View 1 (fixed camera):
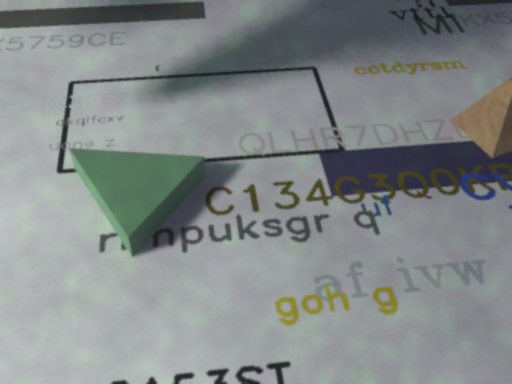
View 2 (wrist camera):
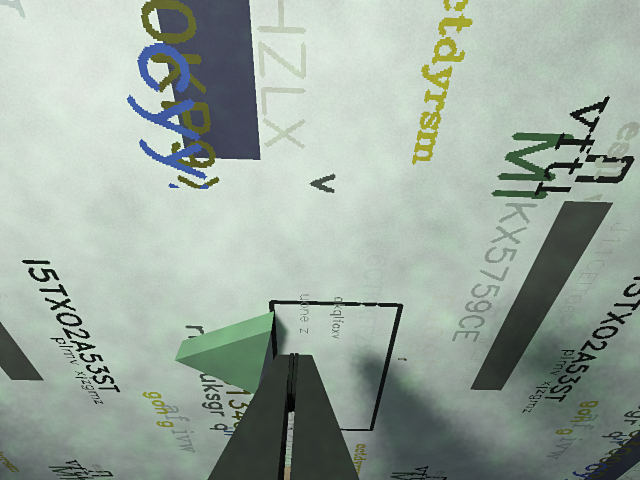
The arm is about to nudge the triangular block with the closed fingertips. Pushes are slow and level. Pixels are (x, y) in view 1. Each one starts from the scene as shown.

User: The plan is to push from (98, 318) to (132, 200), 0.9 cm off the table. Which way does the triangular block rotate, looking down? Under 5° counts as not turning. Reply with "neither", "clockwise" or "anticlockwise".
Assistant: anticlockwise

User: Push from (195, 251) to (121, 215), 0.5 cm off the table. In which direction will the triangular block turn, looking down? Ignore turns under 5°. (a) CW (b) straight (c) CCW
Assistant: a

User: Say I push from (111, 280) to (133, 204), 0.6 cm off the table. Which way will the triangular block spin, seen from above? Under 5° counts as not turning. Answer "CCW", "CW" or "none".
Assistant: CCW

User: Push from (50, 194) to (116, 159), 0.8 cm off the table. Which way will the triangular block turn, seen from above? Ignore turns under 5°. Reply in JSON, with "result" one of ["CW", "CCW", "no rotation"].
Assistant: {"result": "CW"}

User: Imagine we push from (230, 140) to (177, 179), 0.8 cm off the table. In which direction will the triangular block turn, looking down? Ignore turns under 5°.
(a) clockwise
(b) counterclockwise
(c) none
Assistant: a

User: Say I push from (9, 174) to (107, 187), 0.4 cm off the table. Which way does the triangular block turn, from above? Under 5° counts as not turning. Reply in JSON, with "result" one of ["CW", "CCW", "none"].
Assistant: {"result": "CW"}

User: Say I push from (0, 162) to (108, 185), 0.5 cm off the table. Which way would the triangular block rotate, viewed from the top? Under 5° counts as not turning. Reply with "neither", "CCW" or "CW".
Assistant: CW

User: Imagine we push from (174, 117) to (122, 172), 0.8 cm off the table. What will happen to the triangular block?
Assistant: It slides, and turns counterclockwise by about 20° (seen from above).

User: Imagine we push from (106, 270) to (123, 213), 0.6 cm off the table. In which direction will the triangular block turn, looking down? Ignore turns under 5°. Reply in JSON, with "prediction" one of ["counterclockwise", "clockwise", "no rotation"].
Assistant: {"prediction": "counterclockwise"}

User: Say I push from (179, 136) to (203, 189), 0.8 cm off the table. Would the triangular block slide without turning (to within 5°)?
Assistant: No
